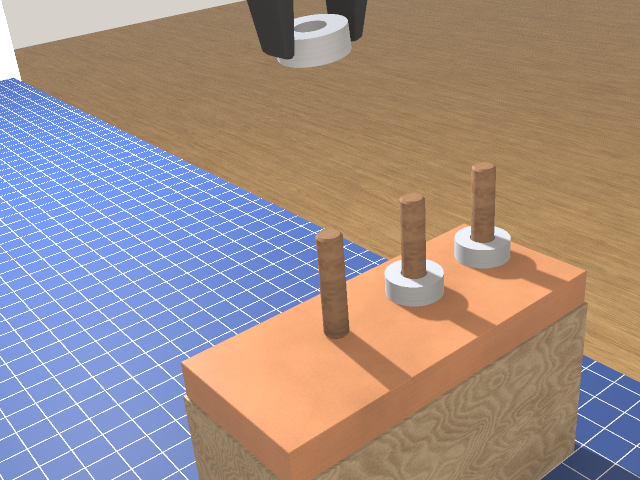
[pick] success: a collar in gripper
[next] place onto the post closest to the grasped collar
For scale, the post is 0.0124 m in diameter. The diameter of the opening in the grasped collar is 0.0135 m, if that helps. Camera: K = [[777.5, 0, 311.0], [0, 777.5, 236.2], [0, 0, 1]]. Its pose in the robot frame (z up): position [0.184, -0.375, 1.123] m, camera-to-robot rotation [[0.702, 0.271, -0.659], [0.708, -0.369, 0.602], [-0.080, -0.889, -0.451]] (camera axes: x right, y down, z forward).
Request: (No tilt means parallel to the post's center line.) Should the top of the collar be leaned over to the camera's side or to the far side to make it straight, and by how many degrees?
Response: To the far side, 5 degrees.
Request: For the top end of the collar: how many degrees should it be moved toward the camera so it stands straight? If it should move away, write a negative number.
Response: -5°
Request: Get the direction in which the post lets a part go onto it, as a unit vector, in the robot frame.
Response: [0.00, 0.00, -1.00]
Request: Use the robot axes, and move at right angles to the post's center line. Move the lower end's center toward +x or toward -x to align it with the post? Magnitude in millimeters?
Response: 0.7 mm -x
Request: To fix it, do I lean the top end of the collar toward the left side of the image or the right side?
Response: Right side
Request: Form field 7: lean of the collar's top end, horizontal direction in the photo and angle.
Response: Left, 4°
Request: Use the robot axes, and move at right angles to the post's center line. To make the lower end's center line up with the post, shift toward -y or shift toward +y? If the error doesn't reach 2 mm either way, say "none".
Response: none
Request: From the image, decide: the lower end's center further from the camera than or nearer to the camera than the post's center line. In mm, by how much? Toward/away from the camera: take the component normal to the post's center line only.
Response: 1.0 mm nearer
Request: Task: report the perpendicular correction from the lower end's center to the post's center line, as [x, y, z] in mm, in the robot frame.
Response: [-0.7, 0.8, 0.0]
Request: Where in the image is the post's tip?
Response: (328, 233)
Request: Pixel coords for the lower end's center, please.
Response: (314, 54)
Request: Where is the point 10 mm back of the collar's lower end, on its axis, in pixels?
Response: (310, 29)
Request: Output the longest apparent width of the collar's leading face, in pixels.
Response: 75
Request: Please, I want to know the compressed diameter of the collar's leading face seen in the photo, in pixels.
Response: 25
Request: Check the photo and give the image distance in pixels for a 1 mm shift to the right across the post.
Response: 2.2
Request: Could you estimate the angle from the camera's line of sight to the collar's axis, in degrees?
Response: 71
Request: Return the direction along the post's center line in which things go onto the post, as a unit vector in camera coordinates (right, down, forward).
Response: [0.08, 0.89, 0.45]
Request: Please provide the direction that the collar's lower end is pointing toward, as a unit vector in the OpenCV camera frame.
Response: [0.15, 0.84, 0.53]
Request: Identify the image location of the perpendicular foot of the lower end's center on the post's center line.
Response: (314, 53)
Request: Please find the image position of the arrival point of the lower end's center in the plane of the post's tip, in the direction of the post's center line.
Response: (328, 234)
